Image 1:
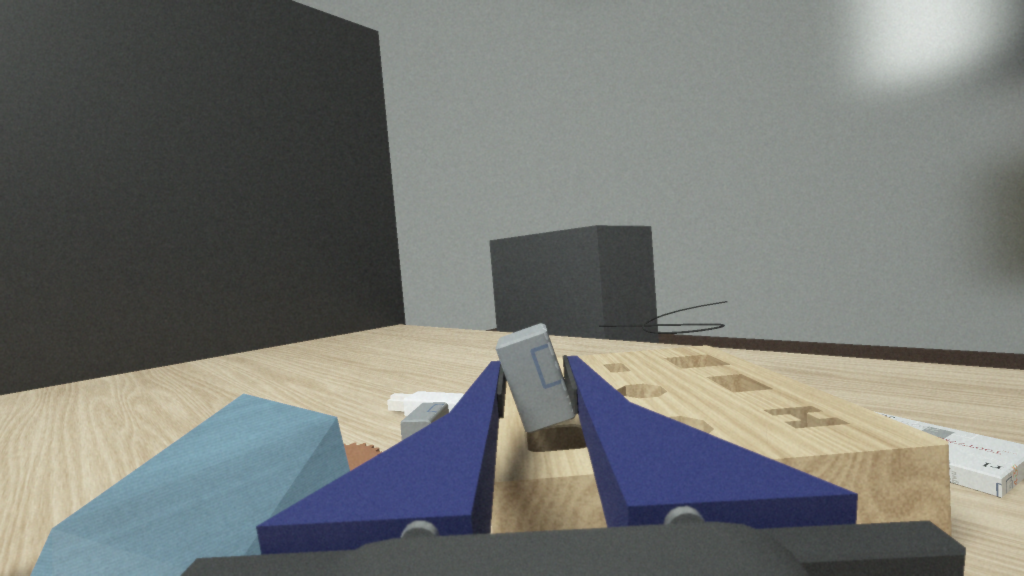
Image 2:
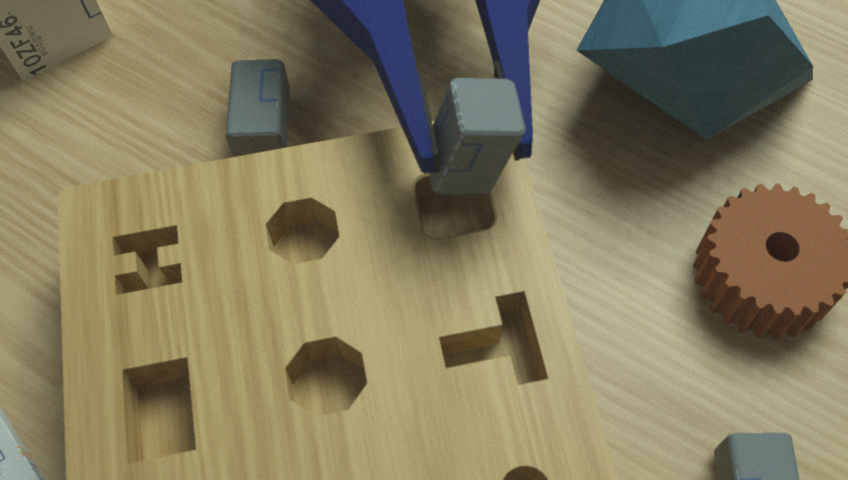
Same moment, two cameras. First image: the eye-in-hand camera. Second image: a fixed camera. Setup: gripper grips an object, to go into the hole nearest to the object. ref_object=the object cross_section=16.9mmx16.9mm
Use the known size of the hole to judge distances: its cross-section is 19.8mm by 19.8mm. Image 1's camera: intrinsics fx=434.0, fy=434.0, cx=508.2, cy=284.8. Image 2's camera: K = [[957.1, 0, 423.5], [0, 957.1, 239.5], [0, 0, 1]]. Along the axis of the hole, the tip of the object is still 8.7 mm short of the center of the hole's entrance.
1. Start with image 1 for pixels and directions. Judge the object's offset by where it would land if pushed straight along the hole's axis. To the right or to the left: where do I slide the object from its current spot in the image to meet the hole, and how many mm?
To the right, 1 mm
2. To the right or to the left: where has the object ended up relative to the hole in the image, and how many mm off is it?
To the left, 1 mm
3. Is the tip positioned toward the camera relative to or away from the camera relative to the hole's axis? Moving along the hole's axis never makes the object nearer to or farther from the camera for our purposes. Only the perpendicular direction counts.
toward
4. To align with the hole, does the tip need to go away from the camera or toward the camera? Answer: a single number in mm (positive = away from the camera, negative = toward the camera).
5
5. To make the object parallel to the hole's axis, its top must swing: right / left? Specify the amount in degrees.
15° right
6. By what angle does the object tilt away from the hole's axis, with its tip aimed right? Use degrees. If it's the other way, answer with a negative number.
15
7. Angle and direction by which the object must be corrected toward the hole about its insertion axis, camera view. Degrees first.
3° counterclockwise
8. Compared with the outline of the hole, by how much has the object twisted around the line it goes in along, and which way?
Clockwise, 3°.
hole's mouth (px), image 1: (556, 437)
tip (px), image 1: (550, 417)
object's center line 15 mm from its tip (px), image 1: (534, 374)
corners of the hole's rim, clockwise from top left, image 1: (525, 428), (580, 423), (591, 447), (528, 452)
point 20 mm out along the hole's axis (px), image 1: (551, 378)
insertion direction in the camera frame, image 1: [0.08, 1.00, 0.05]
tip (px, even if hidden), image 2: (457, 168)
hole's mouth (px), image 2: (454, 201)
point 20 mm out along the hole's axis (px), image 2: (454, 163)
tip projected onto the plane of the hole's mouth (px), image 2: (457, 185)
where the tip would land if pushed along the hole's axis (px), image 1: (552, 443)
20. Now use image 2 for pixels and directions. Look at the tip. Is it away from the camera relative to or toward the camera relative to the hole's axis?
away
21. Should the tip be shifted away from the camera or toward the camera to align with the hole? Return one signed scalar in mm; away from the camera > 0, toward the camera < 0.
-5
